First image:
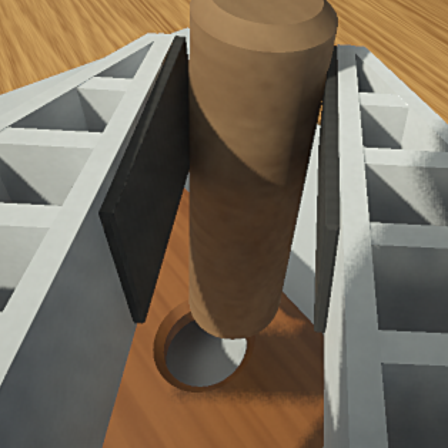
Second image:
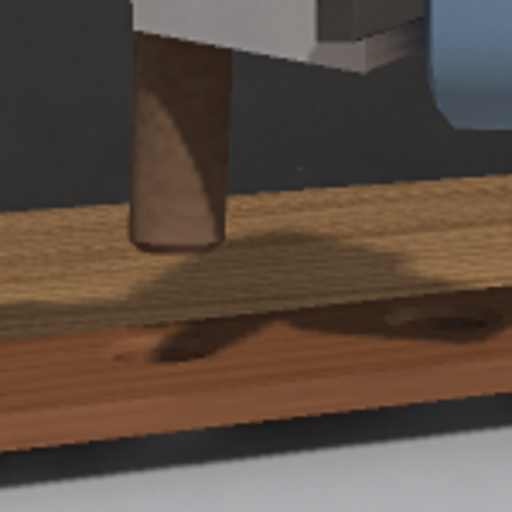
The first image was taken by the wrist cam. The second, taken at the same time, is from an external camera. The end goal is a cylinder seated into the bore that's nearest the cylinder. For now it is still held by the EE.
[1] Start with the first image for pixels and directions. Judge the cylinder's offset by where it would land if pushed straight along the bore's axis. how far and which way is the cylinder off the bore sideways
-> 6 mm right
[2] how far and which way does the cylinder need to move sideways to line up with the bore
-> 6 mm left
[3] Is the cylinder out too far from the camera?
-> No
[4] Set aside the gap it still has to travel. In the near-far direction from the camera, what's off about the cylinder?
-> It's too near the camera.
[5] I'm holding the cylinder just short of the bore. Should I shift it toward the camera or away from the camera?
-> I should shift it away from the camera.
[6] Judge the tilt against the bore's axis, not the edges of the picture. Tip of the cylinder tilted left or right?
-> Left
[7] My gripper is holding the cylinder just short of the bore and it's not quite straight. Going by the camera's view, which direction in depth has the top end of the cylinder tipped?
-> Toward the camera
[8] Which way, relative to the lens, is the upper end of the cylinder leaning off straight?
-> Toward the lens
